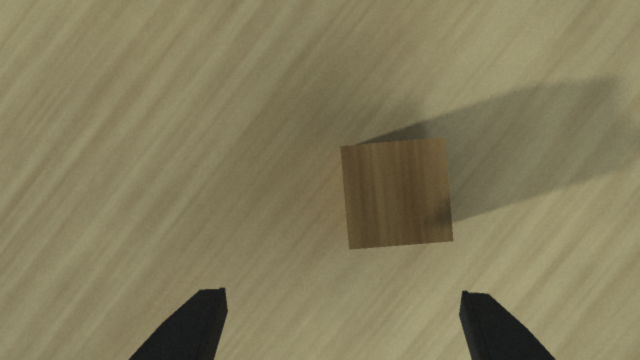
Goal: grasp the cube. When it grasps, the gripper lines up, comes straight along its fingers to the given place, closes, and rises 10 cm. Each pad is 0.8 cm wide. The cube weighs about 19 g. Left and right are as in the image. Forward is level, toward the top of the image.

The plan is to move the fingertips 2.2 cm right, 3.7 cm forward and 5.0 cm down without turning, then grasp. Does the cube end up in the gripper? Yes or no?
Yes
